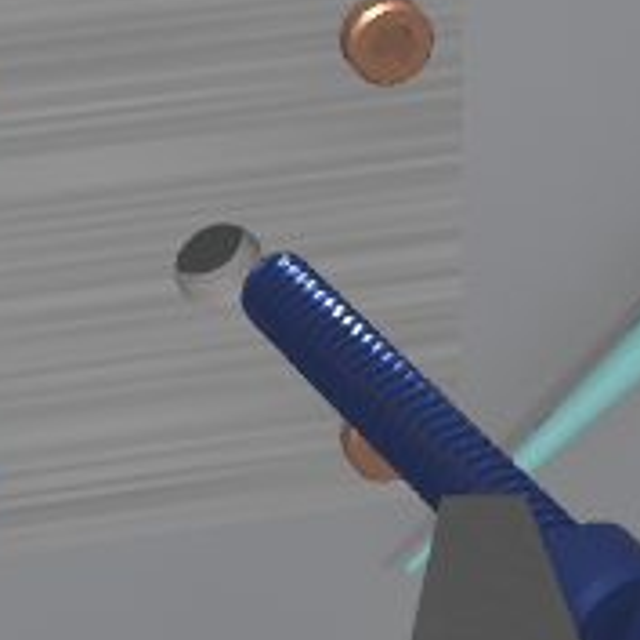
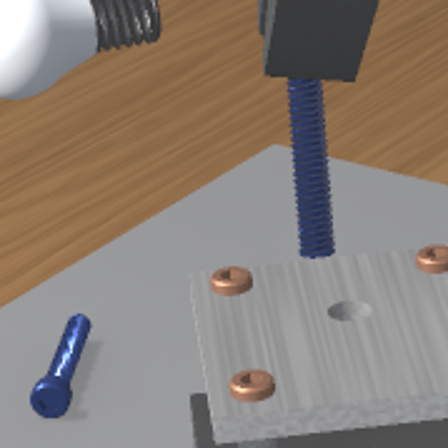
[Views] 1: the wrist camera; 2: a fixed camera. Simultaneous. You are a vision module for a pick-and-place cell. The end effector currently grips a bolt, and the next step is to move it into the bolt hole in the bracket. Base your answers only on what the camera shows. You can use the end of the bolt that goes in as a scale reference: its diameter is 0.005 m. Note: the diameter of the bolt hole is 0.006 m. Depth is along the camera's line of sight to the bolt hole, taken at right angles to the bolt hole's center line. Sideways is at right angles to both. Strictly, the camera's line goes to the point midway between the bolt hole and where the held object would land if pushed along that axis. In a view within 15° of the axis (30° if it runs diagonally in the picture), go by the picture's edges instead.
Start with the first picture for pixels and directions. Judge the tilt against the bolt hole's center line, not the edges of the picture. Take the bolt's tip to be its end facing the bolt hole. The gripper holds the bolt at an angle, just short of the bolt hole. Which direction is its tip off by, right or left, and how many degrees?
Left, 10 degrees
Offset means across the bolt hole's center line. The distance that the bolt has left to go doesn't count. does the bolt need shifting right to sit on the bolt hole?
no
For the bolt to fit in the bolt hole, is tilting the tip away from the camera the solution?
Yes
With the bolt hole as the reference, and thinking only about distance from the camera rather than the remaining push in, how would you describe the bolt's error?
Closer to the camera than the target
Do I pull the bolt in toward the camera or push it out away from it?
Push it out away from the camera, 3.1 mm.
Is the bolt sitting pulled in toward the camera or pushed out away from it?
Pulled in toward the camera, 3.1 mm.
